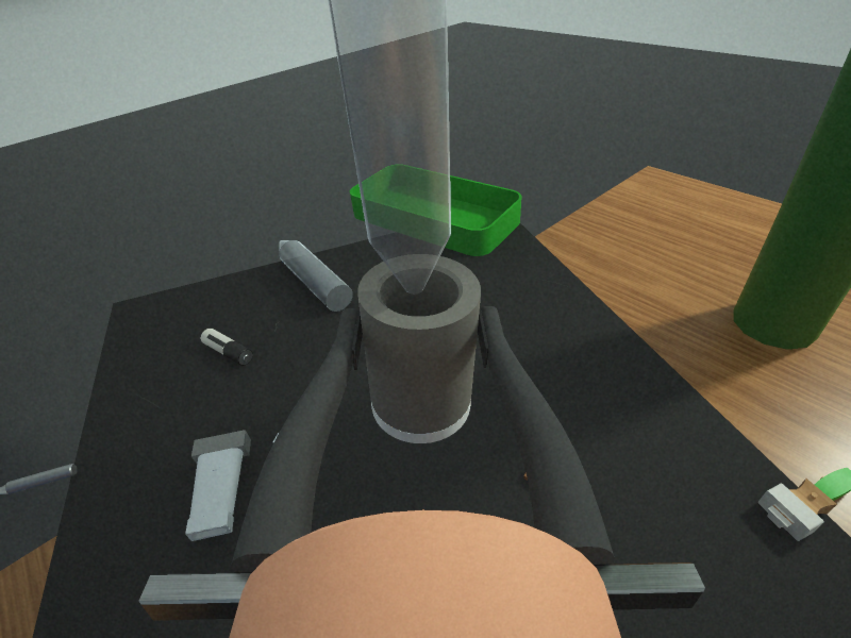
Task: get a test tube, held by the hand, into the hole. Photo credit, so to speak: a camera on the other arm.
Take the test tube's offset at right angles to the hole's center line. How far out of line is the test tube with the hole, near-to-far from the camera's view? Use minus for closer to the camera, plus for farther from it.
-1.3 mm
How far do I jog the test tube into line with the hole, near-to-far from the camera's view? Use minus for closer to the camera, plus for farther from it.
+1.3 mm
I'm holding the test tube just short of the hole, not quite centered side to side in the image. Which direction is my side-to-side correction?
Rightward.
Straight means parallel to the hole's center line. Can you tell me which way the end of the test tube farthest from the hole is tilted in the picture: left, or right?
Left
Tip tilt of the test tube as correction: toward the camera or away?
As correction, the tip should be tilted 4° toward the camera.
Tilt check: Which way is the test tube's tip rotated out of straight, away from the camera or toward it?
The tip is rotated 4° away from the camera.
